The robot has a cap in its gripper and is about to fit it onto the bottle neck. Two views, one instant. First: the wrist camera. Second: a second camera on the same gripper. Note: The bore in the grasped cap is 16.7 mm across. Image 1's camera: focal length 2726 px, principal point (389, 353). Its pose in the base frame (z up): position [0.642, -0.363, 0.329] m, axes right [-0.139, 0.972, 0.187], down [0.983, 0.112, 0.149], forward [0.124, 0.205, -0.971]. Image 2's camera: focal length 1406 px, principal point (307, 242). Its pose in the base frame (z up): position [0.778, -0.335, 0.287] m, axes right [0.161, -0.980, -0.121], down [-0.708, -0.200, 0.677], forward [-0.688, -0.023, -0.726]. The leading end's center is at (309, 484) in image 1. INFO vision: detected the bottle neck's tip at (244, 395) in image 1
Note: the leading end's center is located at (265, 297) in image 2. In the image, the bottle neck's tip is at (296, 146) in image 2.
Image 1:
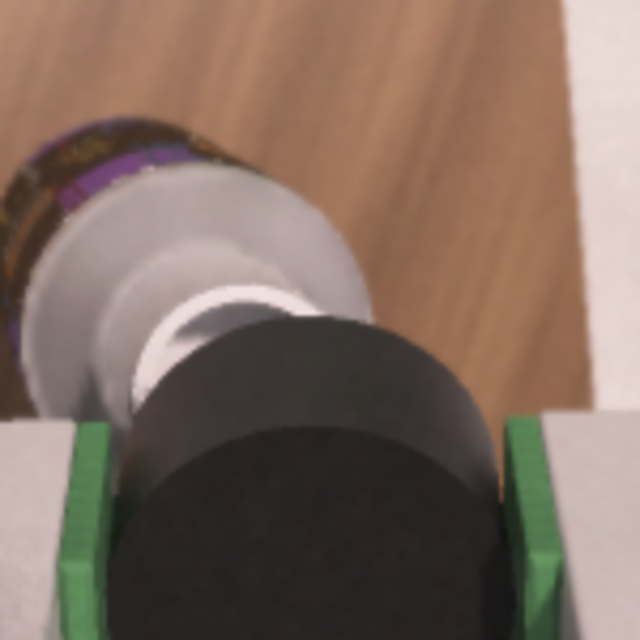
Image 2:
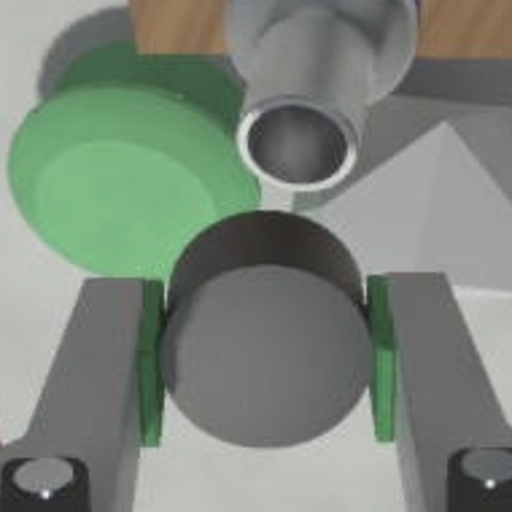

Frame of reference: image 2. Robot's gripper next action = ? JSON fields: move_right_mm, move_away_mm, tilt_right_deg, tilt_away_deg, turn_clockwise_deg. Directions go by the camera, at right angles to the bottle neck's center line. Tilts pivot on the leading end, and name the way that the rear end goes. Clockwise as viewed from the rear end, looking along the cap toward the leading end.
{"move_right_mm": 0.1, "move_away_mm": 0.6, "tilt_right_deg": -6, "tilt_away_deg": 18, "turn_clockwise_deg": 0}
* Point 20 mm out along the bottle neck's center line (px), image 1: (290, 451)
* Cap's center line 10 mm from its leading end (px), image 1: (310, 575)
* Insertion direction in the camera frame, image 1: [-0.19, -0.15, 0.97]
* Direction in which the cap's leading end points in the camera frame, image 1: [-0.03, -0.44, 0.90]
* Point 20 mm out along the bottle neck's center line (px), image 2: (274, 258)
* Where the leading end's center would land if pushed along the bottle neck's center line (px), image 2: (297, 142)
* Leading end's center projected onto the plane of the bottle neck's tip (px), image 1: (244, 404)
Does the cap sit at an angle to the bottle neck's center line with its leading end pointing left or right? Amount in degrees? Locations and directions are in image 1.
8 degrees right
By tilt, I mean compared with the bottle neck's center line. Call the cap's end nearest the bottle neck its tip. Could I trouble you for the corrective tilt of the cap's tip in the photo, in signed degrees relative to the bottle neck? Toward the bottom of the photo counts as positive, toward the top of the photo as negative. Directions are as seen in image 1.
+17°
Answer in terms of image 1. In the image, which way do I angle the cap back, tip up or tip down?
Tip down
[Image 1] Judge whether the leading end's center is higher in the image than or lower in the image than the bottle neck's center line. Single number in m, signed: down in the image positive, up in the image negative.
+0.001
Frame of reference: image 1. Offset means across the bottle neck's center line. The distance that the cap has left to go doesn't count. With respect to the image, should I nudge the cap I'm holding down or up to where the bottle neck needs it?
up
